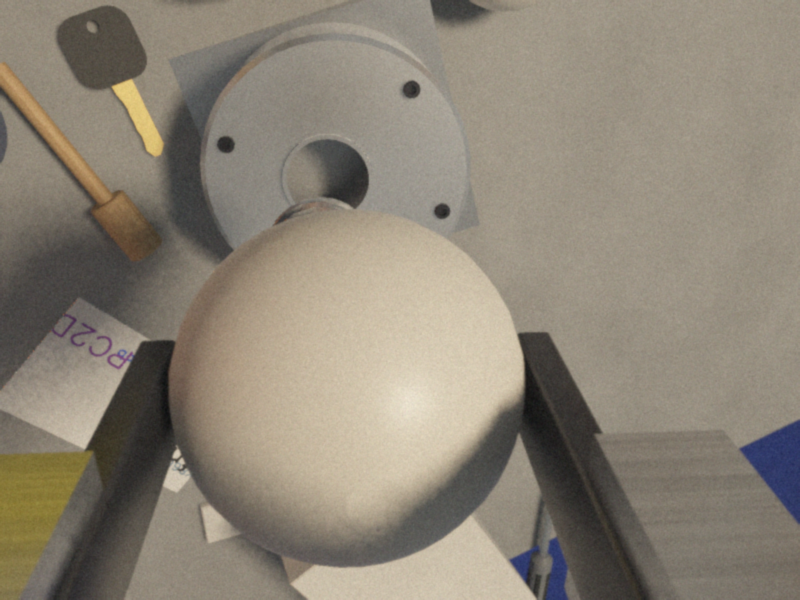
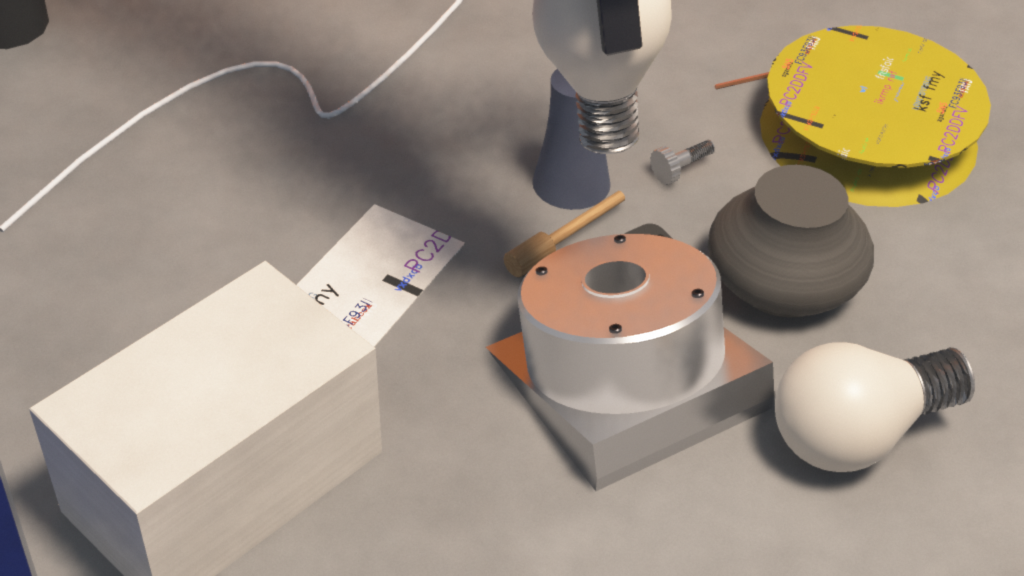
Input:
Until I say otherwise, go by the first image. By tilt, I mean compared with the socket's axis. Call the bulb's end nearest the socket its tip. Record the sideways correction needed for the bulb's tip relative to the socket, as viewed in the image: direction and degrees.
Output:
Right, 5°
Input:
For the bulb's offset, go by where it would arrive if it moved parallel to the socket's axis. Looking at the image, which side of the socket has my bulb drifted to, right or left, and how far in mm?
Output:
Left, 2.3 mm
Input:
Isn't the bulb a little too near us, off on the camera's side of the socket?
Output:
Yes
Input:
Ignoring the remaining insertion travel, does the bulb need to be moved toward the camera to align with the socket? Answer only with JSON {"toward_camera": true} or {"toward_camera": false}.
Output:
{"toward_camera": false}
